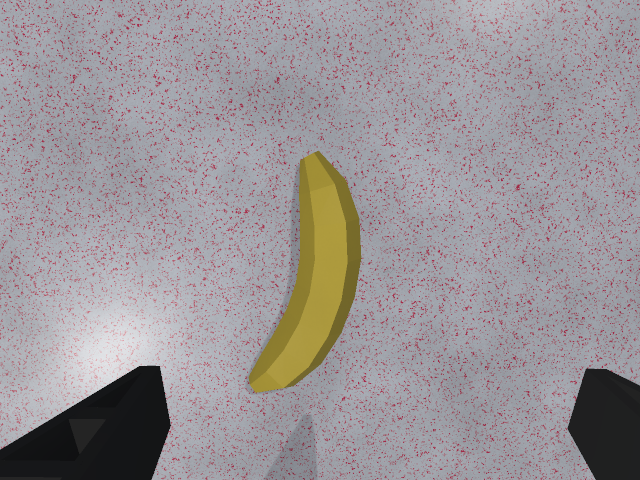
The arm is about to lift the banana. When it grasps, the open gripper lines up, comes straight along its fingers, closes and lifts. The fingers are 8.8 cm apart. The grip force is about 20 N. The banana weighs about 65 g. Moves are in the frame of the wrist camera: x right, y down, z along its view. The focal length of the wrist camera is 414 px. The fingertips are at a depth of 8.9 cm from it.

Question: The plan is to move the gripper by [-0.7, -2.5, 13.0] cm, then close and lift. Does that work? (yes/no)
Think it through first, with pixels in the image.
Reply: Open fingertips: [243, 257] and [409, 257]
Their height above the table: 1.0 cm
Way in: clear.
The fingers overlap it by 2.1 cm from their tips.
Width at the pads: 3.2 cm
Once gripped, the pads press on it about 5° from head-on.
Weight: about 65 g
Center of mass: [314, 286]
The pads can hold that.
Answer: yes

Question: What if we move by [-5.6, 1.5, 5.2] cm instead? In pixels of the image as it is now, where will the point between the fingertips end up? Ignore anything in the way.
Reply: [187, 383]

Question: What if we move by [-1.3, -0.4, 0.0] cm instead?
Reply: [307, 379]

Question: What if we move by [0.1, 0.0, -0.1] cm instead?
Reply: [374, 400]

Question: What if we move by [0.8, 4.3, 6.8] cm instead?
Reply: [368, 444]

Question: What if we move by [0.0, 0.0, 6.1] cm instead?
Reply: [349, 333]
